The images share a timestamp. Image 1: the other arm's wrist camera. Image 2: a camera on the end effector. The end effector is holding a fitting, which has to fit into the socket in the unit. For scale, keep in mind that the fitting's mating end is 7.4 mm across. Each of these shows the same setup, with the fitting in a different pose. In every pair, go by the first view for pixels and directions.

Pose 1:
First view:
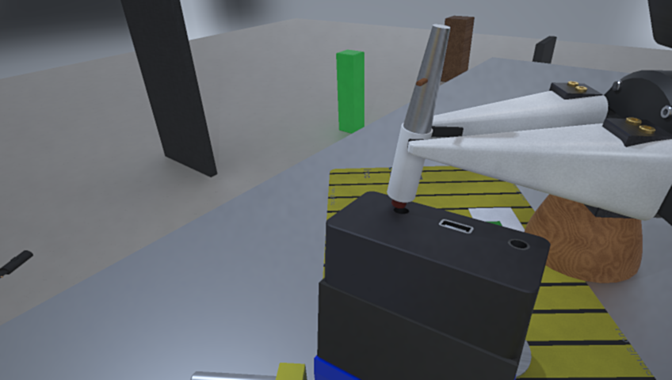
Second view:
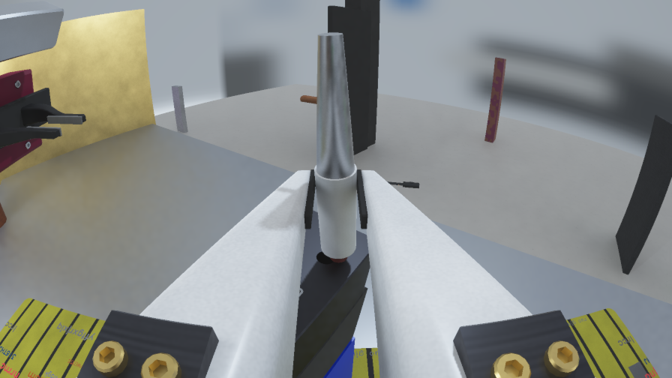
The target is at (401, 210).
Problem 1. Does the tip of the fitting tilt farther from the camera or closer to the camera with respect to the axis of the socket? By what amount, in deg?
8 deg farther
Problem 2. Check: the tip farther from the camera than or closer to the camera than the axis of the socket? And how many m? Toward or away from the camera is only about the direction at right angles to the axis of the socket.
0.0051 m farther
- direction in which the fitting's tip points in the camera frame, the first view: [-0.11, 0.83, 0.54]

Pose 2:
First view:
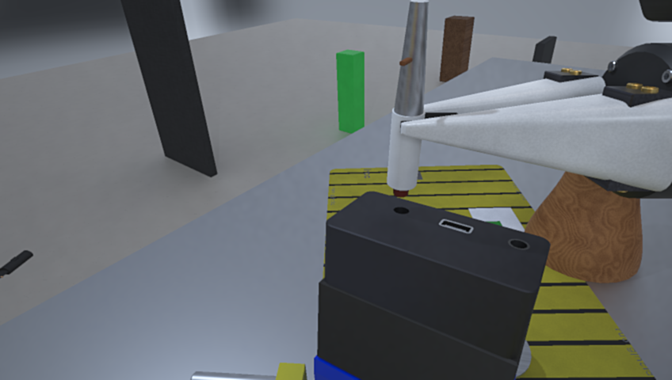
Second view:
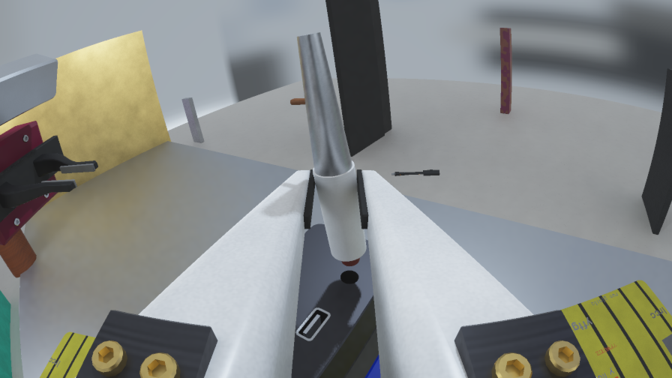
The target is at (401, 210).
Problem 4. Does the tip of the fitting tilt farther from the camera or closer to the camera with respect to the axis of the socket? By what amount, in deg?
8 deg farther
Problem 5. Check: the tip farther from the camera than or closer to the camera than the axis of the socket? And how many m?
0.0002 m farther
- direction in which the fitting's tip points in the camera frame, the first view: [0.00, 0.85, 0.53]

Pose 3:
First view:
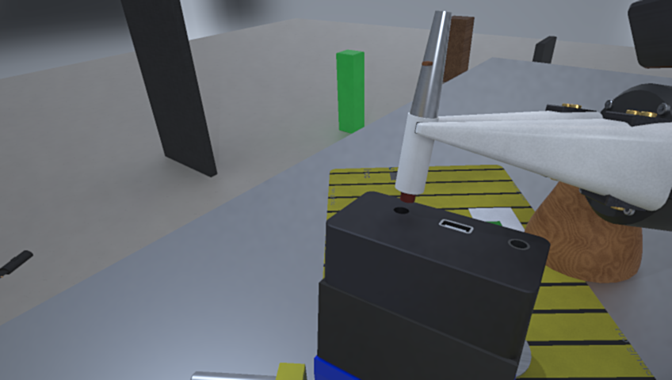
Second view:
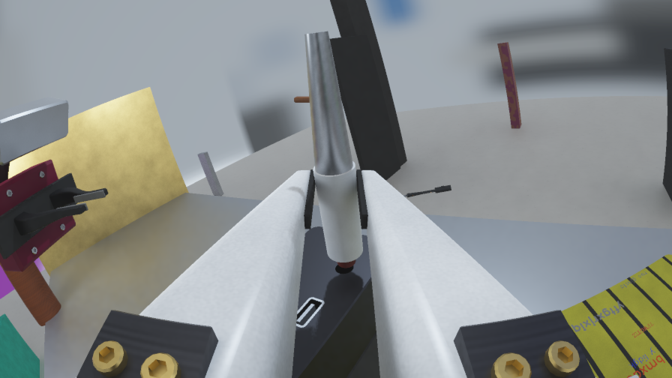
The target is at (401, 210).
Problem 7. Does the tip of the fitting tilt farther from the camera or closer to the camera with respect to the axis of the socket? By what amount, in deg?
3 deg closer
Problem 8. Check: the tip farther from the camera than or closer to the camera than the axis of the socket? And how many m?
0.0020 m farther
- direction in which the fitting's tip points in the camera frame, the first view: [-0.11, 0.92, 0.37]

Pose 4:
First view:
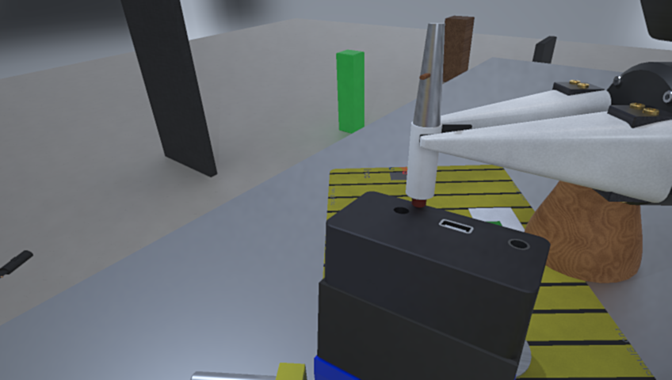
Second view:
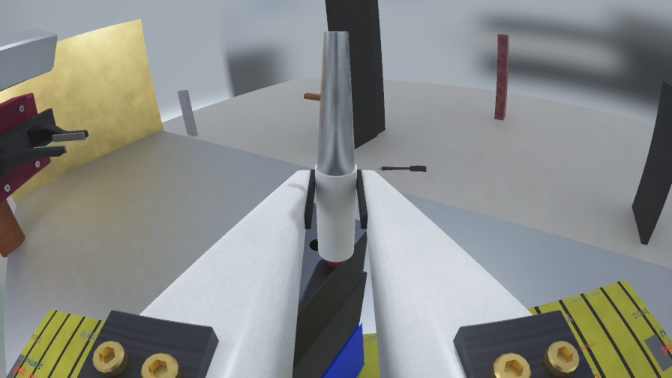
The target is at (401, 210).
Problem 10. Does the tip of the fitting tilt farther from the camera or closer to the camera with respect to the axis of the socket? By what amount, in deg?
2 deg farther
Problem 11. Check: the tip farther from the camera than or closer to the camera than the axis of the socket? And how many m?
0.0092 m farther
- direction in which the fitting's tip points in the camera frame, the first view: [0.00, 0.90, 0.43]

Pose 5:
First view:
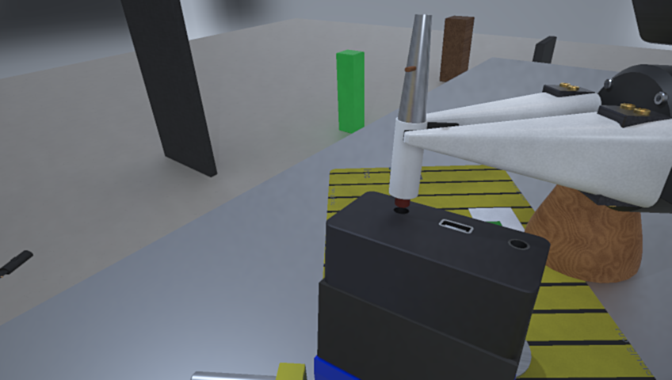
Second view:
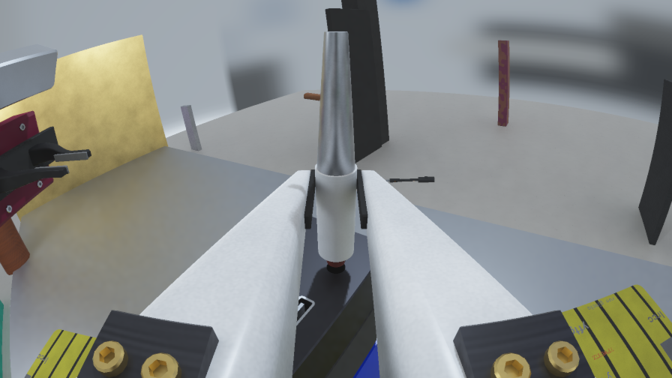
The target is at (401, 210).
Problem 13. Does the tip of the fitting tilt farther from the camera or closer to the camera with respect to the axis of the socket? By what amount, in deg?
0 deg
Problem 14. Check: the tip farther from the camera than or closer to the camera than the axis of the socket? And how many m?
0.0000 m
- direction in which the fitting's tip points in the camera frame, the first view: [-0.04, 0.91, 0.41]

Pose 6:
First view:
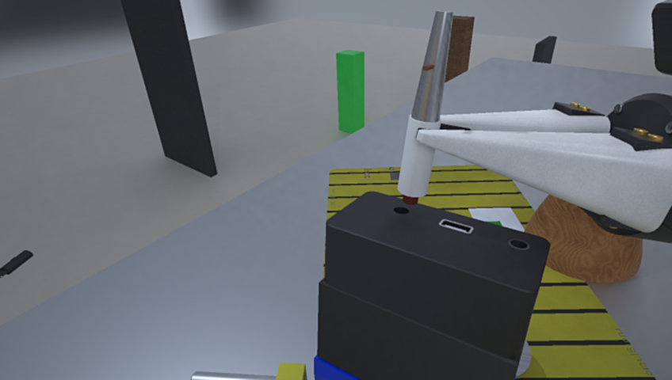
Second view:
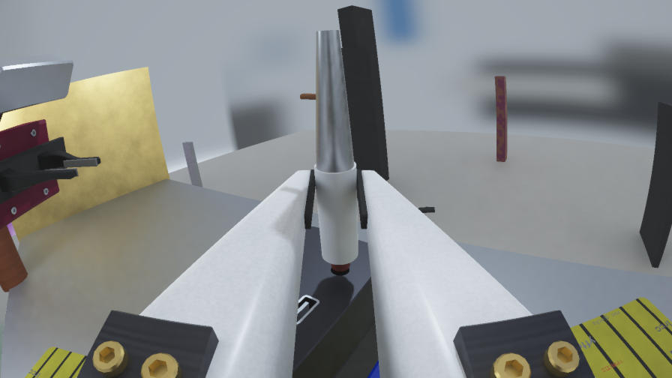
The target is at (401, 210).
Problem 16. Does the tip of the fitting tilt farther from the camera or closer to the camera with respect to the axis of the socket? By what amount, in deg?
2 deg farther
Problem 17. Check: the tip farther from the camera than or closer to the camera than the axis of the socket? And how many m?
0.0008 m farther
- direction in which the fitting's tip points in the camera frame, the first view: [-0.08, 0.89, 0.45]
